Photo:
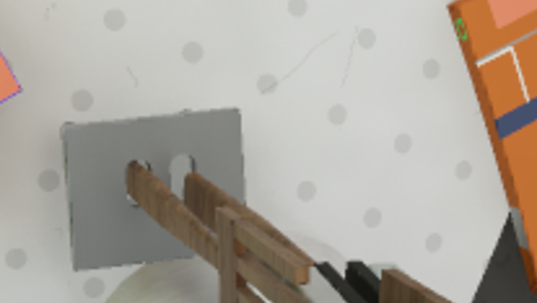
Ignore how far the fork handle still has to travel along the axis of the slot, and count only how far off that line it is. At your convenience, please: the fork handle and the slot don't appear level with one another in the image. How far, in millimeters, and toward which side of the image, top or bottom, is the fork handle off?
Toward the bottom, 1.8 mm

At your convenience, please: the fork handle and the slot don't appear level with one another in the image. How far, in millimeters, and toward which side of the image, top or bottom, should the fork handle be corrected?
Toward the top, 1.8 mm
